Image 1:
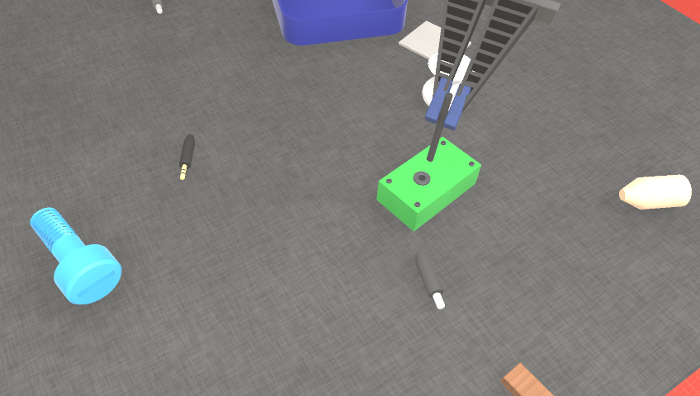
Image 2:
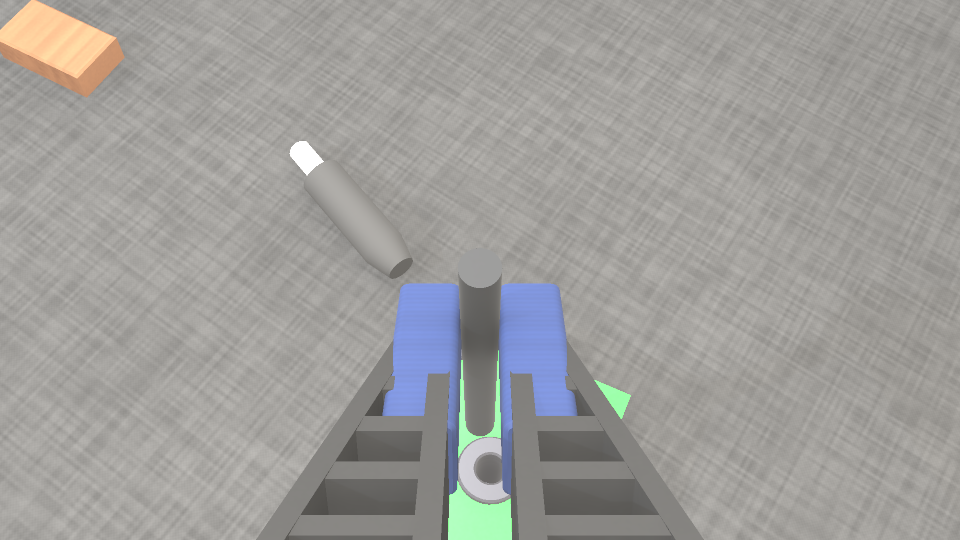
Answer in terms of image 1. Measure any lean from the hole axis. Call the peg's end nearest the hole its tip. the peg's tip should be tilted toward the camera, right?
no
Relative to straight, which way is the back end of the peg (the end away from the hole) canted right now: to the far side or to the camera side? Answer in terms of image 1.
Far side
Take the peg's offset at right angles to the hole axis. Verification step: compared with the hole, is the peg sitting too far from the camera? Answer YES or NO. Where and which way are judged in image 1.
NO
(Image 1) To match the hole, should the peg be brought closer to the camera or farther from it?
Farther
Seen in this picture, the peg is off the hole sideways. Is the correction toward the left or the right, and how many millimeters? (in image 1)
Toward the left, 2.9 mm
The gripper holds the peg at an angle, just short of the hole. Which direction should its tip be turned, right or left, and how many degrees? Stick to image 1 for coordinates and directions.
Right, 3 degrees
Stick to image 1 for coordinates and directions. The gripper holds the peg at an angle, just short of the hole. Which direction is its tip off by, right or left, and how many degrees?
Left, 3 degrees
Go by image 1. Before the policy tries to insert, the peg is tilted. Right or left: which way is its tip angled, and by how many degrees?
Left, 3 degrees
